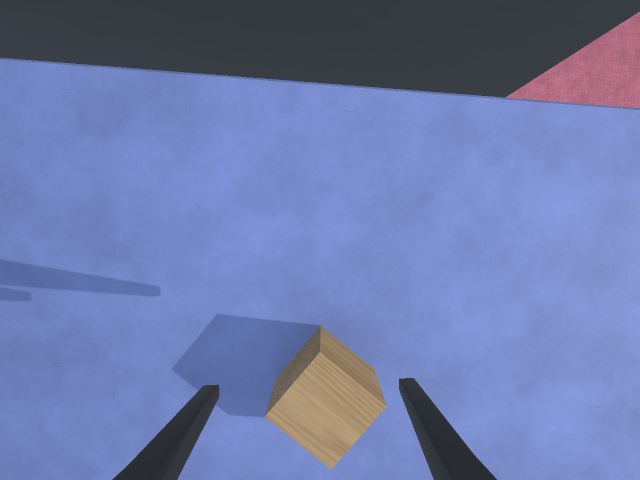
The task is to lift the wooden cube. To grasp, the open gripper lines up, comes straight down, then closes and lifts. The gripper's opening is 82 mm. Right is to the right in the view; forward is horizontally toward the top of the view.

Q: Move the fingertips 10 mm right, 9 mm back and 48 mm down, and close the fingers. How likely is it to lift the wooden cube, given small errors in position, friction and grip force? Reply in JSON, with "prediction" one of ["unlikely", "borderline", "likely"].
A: {"prediction": "unlikely"}

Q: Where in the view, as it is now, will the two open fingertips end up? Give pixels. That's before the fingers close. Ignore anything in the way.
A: (259, 365) and (399, 361)

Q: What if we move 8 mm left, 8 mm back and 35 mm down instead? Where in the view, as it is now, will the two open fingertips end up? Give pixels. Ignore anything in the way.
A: (222, 374) and (371, 369)

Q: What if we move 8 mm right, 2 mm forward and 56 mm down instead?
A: (257, 343) and (392, 338)

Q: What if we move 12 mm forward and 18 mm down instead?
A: (229, 350) and (391, 344)

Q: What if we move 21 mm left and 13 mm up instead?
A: (162, 404) and (356, 398)
